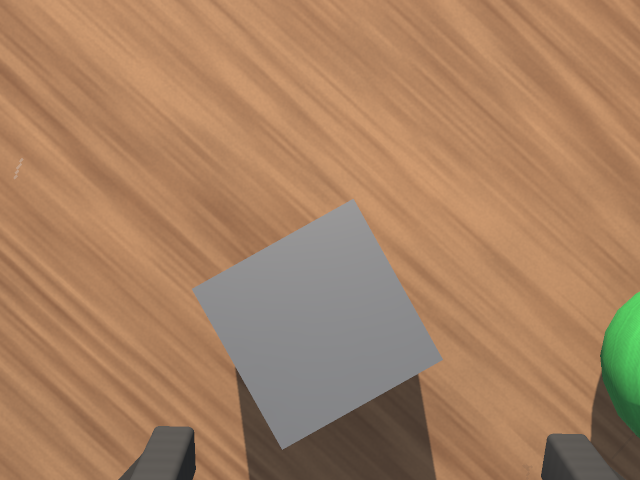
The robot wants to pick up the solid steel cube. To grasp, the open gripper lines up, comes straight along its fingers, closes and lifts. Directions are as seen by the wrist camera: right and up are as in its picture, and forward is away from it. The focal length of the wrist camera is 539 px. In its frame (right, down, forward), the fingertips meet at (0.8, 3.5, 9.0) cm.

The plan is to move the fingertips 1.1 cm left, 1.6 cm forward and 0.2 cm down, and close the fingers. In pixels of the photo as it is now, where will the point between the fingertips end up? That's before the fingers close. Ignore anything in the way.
(306, 431)

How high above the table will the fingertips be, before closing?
2.8 cm

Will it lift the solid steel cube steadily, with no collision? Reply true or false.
false

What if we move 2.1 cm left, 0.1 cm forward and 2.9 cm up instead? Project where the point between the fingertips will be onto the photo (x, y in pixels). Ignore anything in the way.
(246, 278)
